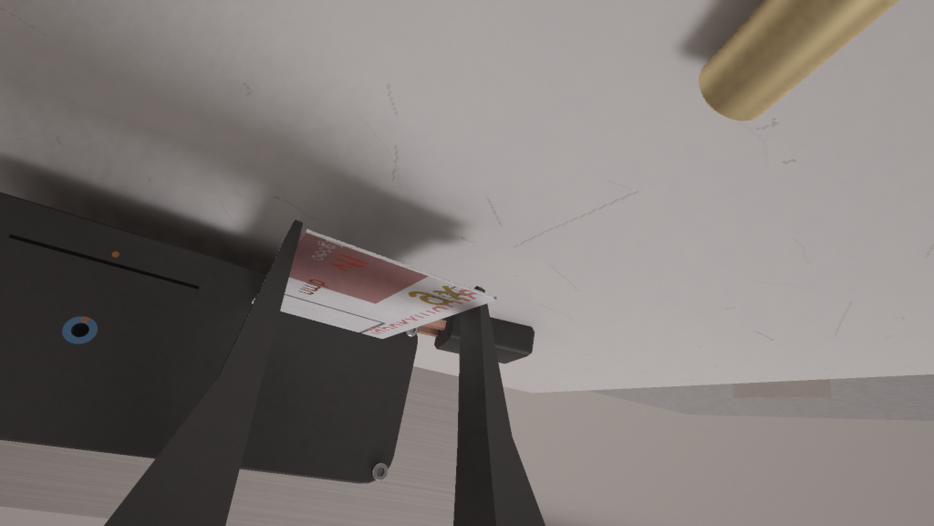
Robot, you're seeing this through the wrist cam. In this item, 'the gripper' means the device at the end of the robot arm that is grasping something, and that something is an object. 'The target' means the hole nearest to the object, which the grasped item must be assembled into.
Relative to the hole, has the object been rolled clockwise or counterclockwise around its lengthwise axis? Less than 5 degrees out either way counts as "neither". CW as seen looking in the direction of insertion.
neither
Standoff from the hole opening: 0.3 mm
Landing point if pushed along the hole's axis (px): (321, 321)
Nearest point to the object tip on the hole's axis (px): (321, 321)
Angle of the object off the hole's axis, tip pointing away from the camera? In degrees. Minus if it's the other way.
-2
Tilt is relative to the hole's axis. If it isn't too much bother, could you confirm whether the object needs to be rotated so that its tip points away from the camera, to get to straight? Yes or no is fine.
Yes
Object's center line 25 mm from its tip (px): (339, 310)
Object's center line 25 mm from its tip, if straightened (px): (339, 313)
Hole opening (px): (321, 321)
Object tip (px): (321, 321)
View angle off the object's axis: 17 degrees
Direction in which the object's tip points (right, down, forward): [-0.52, 0.26, 0.81]
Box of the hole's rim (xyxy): [254, 301, 380, 339]
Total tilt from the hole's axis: 3 degrees
